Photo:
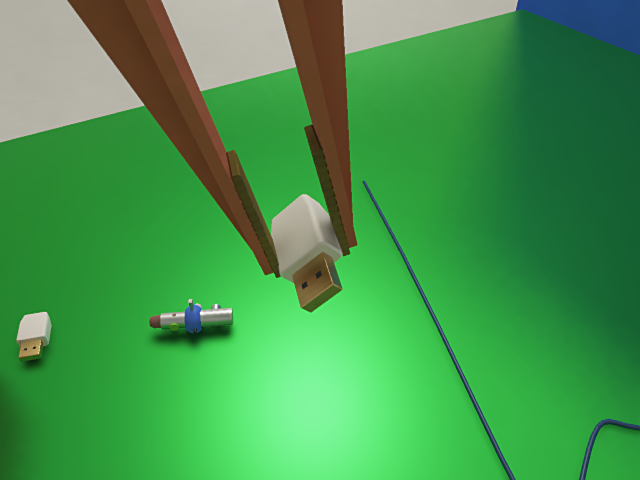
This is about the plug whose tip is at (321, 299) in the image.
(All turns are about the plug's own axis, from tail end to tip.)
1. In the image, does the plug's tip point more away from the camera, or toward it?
toward
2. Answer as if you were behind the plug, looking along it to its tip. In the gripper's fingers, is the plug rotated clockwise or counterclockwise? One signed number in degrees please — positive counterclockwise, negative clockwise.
-29
